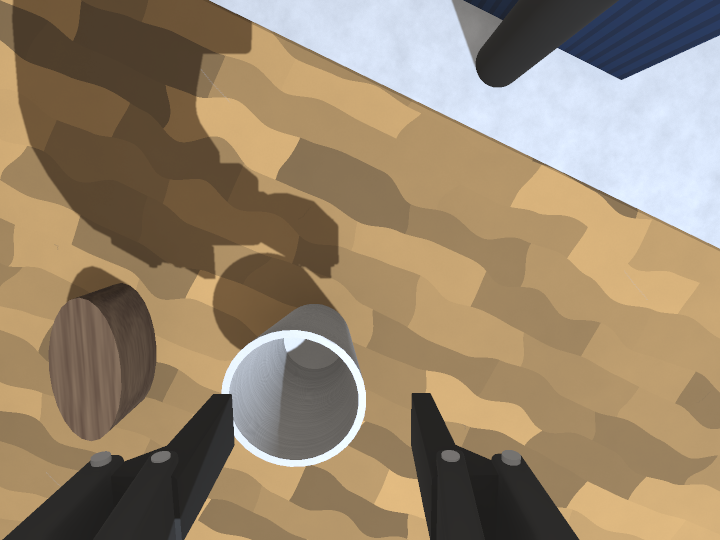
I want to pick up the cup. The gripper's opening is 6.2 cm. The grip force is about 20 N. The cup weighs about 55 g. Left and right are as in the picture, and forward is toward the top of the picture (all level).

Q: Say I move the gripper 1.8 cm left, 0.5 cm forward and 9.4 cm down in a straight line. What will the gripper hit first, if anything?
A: The cup
